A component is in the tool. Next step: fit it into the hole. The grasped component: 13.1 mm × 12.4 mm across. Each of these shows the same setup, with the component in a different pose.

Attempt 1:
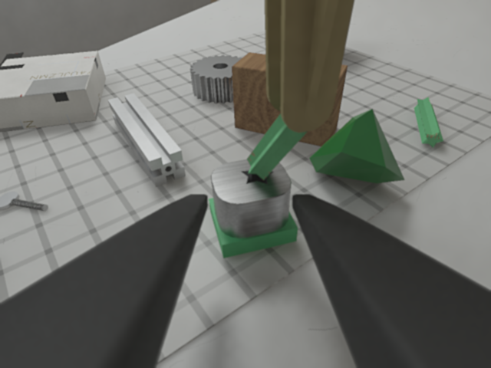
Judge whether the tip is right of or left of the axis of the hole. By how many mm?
0.0 mm
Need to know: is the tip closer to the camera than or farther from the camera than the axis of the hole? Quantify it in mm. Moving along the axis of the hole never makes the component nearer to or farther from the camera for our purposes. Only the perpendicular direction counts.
1.7 mm farther
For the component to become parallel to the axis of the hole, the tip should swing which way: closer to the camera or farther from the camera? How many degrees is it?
18.2° closer

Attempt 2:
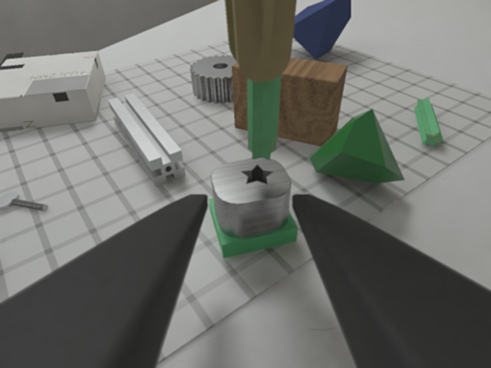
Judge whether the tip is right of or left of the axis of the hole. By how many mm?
2.1 mm right
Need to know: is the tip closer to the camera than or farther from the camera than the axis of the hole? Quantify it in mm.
0.7 mm closer
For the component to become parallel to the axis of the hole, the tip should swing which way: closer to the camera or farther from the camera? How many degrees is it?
2.6° closer

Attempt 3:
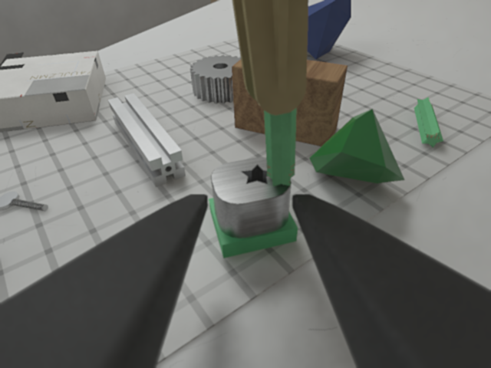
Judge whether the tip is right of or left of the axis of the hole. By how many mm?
11.4 mm right
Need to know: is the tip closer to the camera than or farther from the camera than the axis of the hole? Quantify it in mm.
3.6 mm closer
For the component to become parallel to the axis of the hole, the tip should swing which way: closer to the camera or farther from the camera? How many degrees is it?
1.6° closer

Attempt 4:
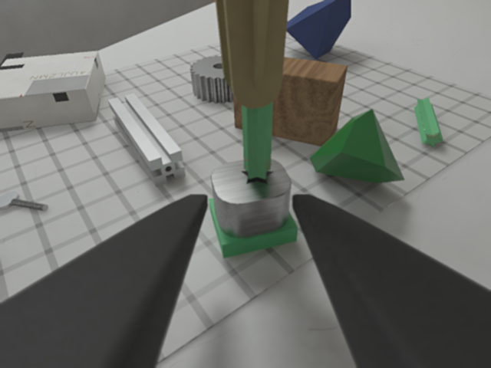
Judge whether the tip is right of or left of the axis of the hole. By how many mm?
0.0 mm
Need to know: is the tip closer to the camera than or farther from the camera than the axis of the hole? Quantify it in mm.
0.0 mm
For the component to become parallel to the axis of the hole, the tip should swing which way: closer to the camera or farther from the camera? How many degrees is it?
0.0°

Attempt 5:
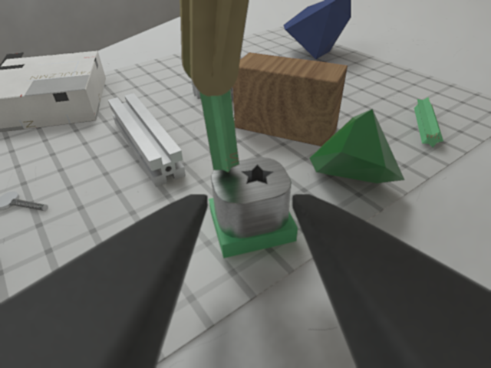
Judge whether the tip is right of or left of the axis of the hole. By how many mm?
15.0 mm left
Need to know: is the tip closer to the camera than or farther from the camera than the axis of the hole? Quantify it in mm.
4.4 mm farther
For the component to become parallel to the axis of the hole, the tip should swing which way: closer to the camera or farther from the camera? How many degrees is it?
6.6° farther

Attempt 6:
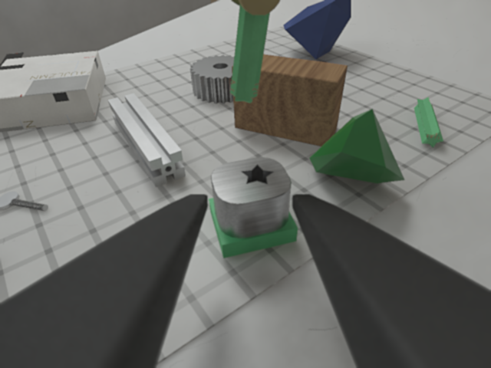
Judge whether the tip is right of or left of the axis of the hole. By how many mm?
6.1 mm left
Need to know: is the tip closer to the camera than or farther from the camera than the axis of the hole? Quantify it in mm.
24.2 mm farther
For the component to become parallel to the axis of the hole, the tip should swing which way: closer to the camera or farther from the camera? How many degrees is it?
1.8° farther

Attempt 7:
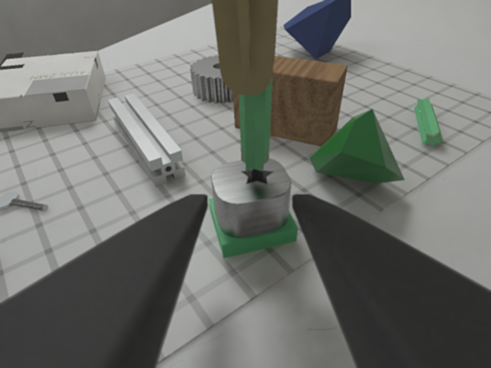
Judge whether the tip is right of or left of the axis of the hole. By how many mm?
1.1 mm left
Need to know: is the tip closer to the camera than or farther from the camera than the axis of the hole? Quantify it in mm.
1.5 mm closer
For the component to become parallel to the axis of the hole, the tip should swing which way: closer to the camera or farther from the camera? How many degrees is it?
1.9° closer

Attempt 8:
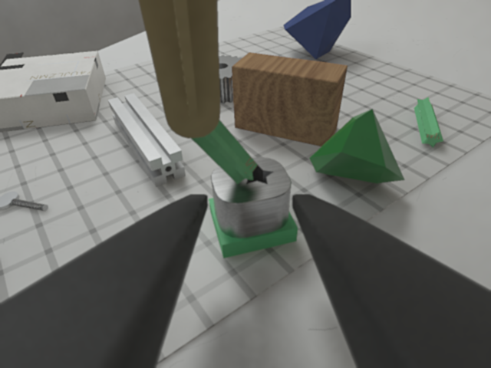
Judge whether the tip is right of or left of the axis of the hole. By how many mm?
5.3 mm left
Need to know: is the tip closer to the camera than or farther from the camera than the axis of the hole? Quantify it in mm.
3.6 mm closer
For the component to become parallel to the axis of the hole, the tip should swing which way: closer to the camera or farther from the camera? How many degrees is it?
17.5° closer
